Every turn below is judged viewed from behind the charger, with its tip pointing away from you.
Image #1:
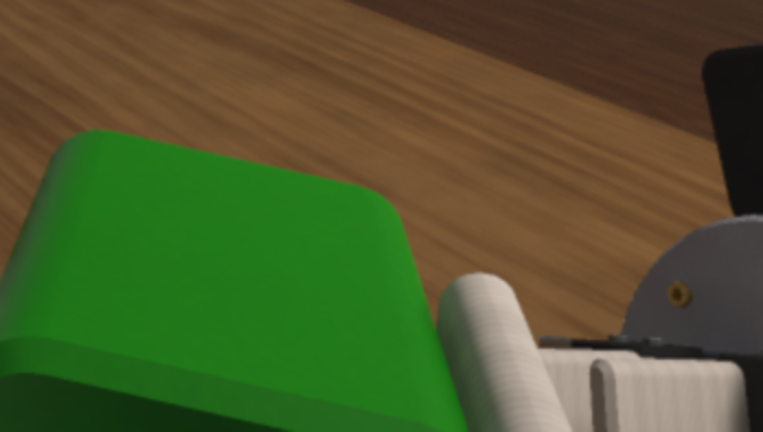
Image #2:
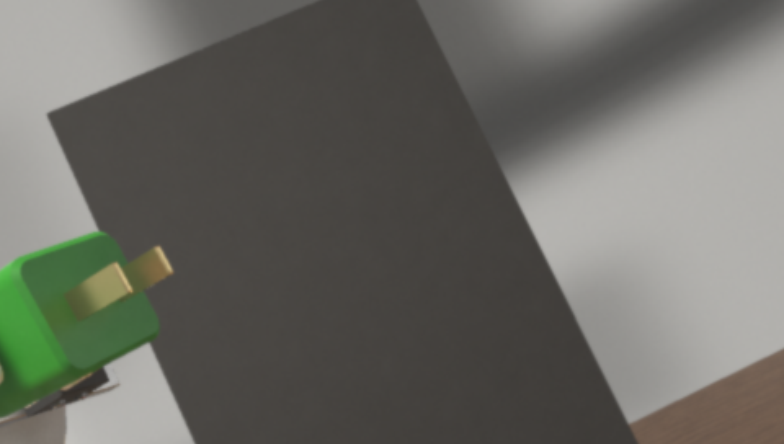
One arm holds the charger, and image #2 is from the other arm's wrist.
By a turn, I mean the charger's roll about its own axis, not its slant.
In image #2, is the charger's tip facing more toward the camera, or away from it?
Toward

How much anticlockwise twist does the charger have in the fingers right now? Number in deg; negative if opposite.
-9
